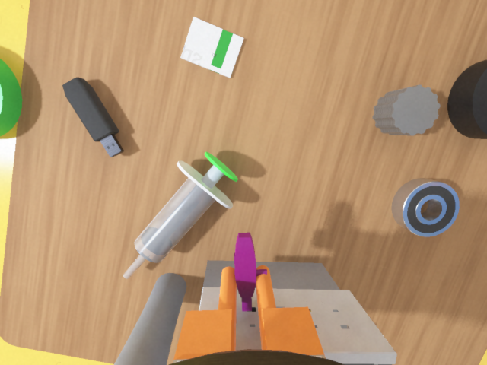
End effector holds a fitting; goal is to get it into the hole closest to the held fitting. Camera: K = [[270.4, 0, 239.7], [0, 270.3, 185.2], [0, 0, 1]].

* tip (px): [247, 309]
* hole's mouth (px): [250, 309]
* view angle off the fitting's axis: 49°
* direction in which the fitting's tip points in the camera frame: [0.04, 0.96, 0.28]
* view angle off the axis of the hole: 54°
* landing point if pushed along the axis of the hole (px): [247, 310]
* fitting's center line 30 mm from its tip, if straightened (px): [250, 250]
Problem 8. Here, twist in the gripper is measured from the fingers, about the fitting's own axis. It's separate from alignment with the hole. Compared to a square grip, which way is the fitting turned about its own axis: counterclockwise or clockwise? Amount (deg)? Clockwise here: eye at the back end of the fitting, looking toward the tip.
Unclear from this view: somewhere between 20° clockwise and 18° counterclockwise. A closer look or another angle would help.
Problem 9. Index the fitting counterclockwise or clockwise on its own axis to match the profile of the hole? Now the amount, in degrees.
Unclear from this view: somewhere between 14° clockwise and 24° counterclockwise. A closer look or another angle would help.
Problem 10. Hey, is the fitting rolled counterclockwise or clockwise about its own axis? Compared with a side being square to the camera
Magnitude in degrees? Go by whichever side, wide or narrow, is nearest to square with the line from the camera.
Unclear from this view: somewhere between 22° clockwise and 15° counterclockwise. A closer look or another angle would help.
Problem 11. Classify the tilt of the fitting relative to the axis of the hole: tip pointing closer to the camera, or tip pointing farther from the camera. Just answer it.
farther
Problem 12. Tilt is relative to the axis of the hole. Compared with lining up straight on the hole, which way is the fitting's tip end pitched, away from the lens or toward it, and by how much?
Away from the lens, 5°
